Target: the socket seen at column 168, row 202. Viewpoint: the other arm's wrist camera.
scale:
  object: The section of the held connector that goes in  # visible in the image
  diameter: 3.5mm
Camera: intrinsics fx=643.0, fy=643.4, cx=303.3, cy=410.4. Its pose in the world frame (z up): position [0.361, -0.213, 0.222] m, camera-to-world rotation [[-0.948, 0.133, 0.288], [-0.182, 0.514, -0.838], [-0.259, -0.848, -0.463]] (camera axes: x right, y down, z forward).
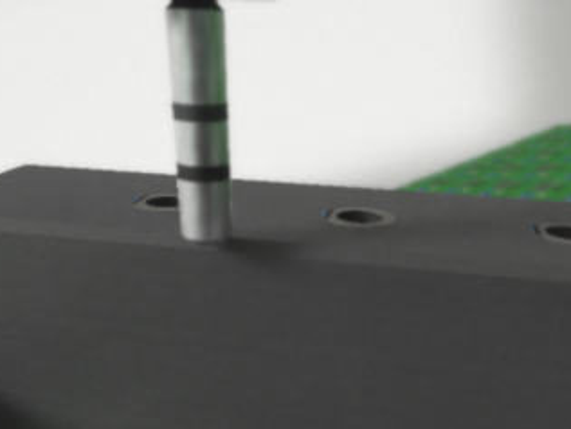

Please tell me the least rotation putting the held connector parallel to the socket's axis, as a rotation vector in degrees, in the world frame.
[0, 0, 0]
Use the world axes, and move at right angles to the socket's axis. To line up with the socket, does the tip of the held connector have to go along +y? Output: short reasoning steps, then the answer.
Move right ≈ -2.7 mm, along [-0.90, -0.35, -0.27]
Move to the far side ≈ 11.3 mm, along [0.33, -0.94, 0.10]
y: -2.7 × -0.35 + 11.3 × -0.94 = -9.7 mm
So: No
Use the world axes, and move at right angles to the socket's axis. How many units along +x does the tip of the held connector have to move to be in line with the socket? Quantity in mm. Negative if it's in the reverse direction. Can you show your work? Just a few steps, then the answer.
Move right ≈ -2.7 mm, along [-0.90, -0.35, -0.27]
Move to the far side ≈ 11.3 mm, along [0.33, -0.94, 0.10]
x: -2.7 × -0.9 + 11.3 × 0.33 = 6.2 mm
So: 6.2
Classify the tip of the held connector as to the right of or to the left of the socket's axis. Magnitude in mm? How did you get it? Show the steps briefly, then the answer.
Tip at (207, 240), socket at (168, 202)
Gap along the axis ≈ 0.1 mm
Pushed straight in, it lands at (207, 242)
Its miss has a component of 36.1 px right
Scale that way ≈ 13.34 px/mm
Offset = 36.1 / 13.34 = 2.7 mm
So: Right, 2.7 mm
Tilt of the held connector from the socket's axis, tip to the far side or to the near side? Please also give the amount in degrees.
0 degrees
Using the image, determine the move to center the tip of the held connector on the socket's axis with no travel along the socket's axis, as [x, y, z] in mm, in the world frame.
[6.2, -9.6, 1.9]
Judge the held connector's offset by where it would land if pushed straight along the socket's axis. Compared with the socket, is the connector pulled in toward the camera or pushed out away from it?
Pulled in
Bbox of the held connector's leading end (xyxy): [189, 235, 225, 245]
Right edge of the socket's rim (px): (191, 201)
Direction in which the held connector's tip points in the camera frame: [-0.02, 0.85, 0.53]
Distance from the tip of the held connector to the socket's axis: 11.6 mm
